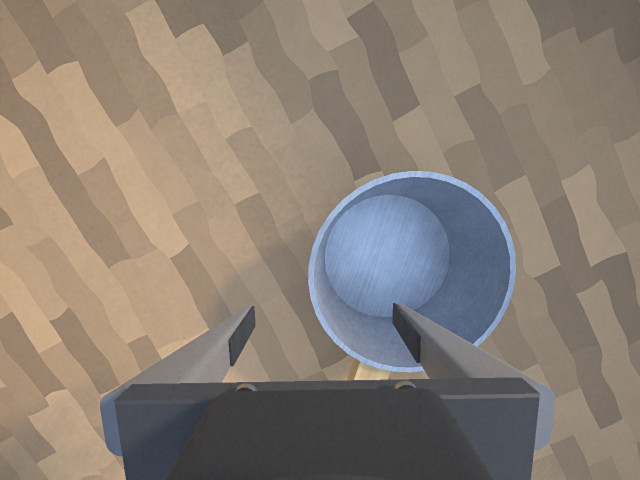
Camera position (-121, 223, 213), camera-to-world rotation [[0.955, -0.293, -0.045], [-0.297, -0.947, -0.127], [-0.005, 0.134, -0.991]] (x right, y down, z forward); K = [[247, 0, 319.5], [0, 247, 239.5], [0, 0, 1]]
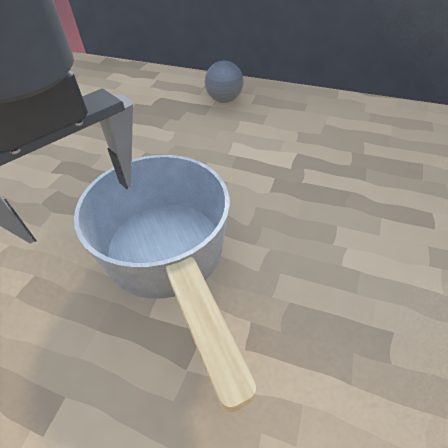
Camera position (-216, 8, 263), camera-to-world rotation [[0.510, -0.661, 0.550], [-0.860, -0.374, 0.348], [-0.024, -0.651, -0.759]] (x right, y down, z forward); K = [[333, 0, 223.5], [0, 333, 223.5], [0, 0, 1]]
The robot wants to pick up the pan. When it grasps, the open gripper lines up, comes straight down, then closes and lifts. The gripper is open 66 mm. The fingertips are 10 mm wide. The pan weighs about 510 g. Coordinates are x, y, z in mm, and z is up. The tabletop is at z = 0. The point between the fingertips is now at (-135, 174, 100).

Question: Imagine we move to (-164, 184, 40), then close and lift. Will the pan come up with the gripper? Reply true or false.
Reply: true

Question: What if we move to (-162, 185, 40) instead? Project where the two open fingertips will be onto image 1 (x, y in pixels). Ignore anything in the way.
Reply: (236, 276) and (328, 274)

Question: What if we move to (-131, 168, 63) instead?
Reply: (279, 297) and (383, 294)

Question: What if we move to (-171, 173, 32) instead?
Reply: (234, 291) and (321, 289)
